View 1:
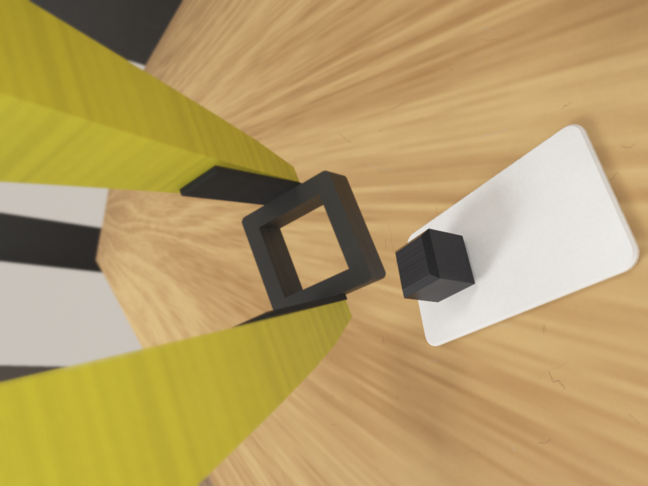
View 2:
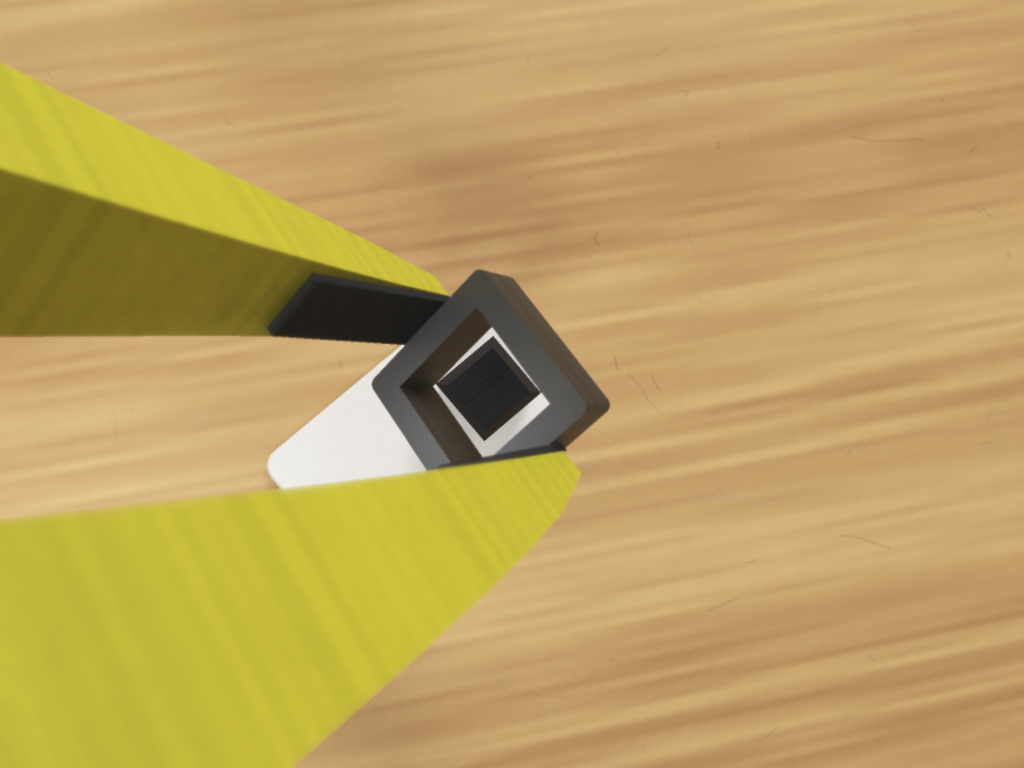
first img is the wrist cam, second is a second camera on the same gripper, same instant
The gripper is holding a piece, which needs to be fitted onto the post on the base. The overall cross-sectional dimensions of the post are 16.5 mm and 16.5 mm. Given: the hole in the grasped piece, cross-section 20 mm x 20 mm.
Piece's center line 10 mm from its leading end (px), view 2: (470, 394)
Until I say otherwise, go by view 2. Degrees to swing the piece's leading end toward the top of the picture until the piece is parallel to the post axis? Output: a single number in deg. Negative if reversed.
0
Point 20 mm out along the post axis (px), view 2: (495, 390)
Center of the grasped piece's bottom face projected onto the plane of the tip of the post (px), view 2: (489, 390)
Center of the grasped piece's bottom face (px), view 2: (501, 393)
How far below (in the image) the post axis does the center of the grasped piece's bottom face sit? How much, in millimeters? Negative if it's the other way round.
0.3
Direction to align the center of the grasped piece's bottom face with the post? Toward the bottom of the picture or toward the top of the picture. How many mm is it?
Up, 0.3 mm
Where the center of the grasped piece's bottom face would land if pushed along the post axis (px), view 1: (411, 262)
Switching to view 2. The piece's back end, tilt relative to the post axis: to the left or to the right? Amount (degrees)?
Left, 33°
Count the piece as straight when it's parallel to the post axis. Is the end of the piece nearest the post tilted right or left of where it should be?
right
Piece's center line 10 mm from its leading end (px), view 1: (301, 247)
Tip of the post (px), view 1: (411, 263)
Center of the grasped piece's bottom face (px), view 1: (320, 246)
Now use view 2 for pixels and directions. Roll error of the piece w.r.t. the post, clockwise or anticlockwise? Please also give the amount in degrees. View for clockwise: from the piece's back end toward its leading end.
0°
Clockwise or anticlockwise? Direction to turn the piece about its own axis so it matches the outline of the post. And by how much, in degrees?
0°
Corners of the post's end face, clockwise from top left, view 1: (395, 253), (421, 235), (429, 274), (402, 289)
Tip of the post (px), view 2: (489, 388)
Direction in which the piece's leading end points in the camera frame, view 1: [0.48, -0.01, 0.88]
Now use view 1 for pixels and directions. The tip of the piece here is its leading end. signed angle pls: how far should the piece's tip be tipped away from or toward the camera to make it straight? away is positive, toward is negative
-33°
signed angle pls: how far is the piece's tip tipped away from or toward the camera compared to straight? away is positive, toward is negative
+33°
